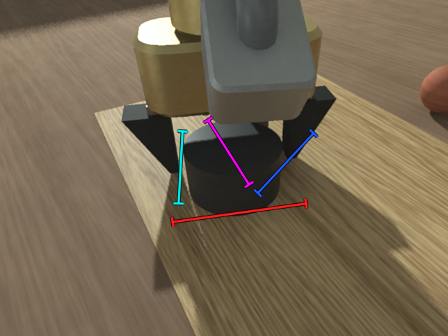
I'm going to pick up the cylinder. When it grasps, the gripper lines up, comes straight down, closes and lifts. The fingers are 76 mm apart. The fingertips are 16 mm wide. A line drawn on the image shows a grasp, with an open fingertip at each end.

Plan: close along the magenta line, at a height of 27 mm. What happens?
It's held firmly, and lifts cleanly.
